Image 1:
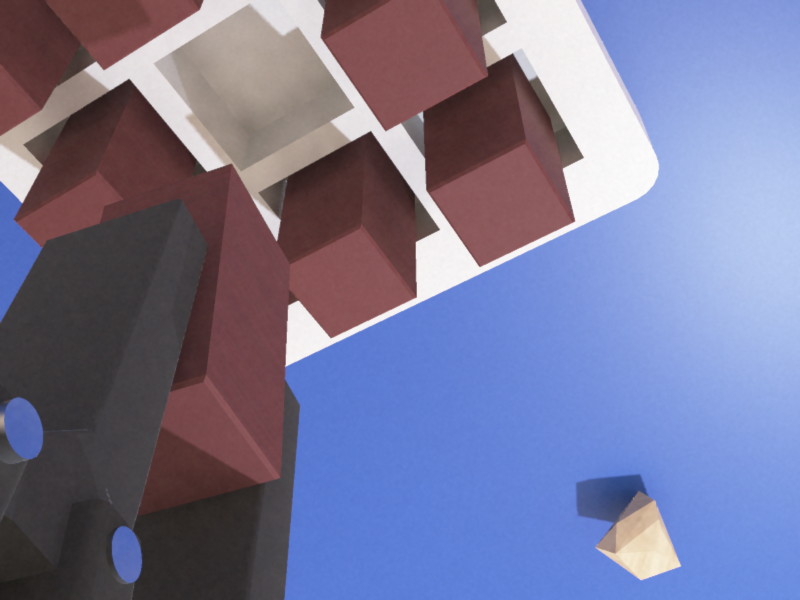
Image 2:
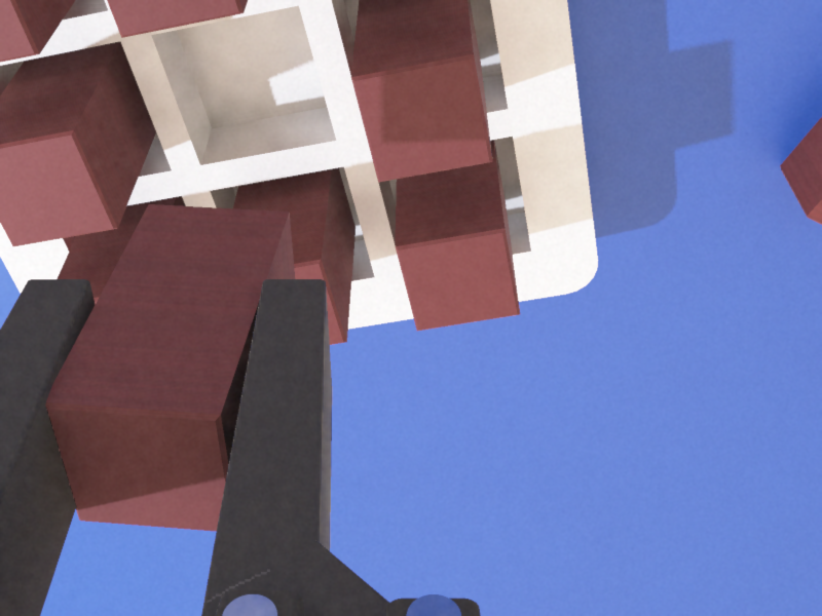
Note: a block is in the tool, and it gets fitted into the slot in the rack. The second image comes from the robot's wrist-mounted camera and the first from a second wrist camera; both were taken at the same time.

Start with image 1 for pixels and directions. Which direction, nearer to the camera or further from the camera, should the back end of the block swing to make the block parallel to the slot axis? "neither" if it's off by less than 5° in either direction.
neither
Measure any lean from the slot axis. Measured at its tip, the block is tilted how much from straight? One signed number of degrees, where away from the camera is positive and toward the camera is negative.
-4°
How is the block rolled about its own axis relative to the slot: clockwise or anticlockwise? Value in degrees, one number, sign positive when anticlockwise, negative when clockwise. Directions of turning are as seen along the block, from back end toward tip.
-12
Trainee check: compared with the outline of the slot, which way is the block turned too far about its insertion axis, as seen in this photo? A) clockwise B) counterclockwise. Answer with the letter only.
A
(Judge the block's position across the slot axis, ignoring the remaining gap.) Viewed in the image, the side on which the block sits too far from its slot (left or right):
Left
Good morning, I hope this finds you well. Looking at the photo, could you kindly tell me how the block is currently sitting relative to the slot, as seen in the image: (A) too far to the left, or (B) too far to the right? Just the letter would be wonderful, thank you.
A
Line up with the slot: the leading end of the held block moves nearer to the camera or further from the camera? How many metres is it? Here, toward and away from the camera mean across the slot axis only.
0.0031 m further
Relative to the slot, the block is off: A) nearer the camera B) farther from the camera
A
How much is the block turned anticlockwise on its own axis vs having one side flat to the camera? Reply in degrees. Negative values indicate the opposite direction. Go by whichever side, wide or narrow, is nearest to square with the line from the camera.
33
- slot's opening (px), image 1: x=255, y=85
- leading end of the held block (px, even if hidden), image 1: x=200, y=233
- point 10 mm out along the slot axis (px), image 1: x=249, y=110
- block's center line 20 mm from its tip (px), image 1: x=185, y=331
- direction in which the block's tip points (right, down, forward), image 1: [-0.05, -0.68, 0.73]
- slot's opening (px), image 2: x=247, y=89
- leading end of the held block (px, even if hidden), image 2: x=227, y=263
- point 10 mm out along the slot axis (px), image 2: x=240, y=115
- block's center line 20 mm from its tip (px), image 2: x=190, y=356
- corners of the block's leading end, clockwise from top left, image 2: x=154, y=205, x=286, y=212, x=295, y=317, x=173, y=309
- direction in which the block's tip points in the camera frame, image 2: [0.10, -0.62, 0.78]
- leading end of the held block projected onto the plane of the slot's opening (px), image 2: x=268, y=89
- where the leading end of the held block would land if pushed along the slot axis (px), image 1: x=246, y=67
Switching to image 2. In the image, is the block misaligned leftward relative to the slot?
No
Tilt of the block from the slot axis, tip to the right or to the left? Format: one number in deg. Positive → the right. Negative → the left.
5
